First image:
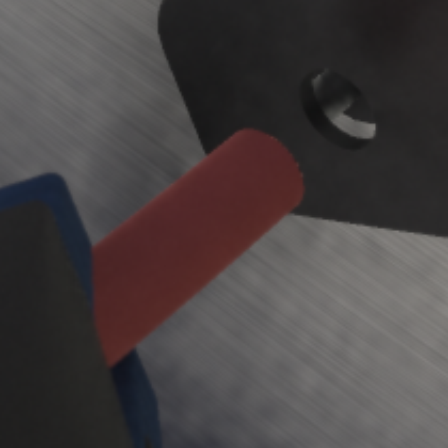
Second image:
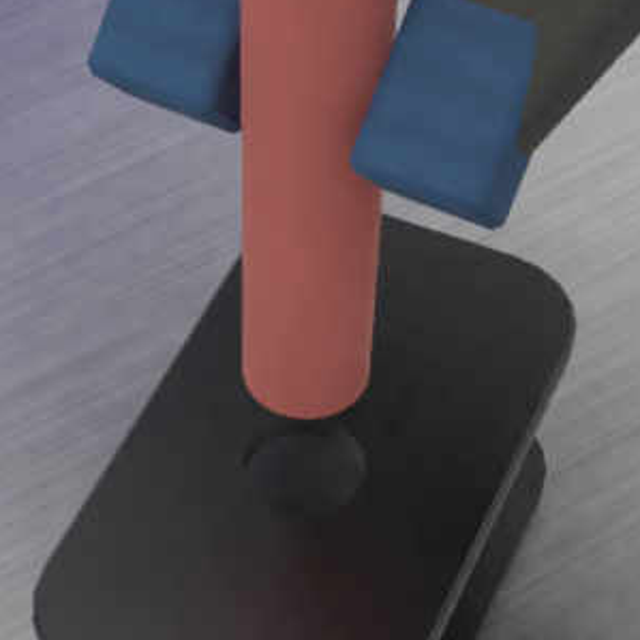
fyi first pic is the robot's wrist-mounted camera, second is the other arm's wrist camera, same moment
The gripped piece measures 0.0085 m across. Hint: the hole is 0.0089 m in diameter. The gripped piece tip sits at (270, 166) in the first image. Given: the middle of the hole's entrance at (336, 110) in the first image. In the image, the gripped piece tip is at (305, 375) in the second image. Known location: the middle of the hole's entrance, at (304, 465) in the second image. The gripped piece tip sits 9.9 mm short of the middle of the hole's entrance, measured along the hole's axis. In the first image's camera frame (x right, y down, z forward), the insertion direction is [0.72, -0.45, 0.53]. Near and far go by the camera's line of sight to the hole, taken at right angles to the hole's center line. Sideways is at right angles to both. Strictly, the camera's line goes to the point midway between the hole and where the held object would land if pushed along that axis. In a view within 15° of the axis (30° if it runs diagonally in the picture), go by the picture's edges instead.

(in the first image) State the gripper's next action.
It's lined up and straight, so guide it straight in.
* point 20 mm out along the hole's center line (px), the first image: (195, 230)
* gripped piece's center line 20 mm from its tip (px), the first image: (112, 296)
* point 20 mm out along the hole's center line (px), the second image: (311, 272)
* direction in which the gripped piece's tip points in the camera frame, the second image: [0.00, 0.56, 0.83]
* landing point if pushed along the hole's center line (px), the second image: (302, 464)
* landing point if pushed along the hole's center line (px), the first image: (336, 108)
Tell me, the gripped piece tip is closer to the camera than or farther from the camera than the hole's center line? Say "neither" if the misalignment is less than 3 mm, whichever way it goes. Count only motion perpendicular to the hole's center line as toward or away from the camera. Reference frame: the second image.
neither
